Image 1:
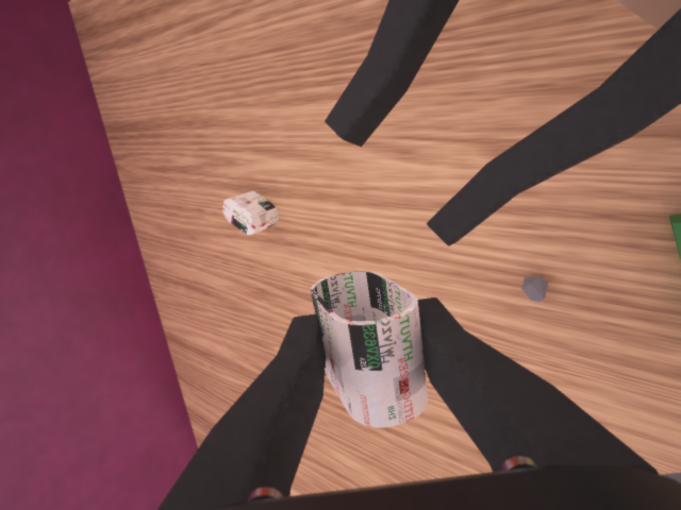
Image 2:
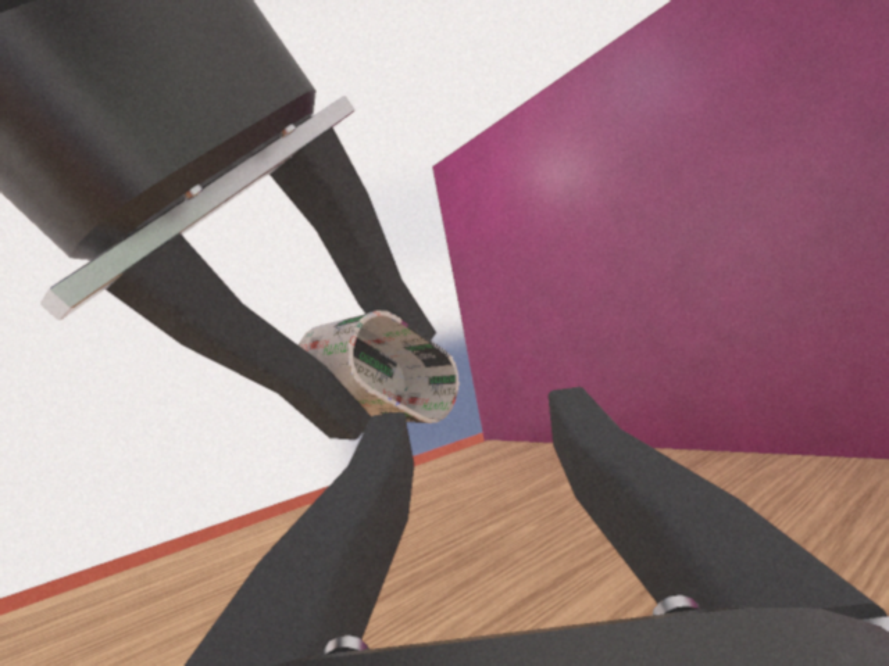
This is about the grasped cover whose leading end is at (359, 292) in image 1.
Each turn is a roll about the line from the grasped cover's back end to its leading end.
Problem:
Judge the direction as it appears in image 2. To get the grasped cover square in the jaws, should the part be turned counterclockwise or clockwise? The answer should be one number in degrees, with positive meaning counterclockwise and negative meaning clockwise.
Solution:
-19.4
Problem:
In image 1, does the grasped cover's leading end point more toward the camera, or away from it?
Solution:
toward
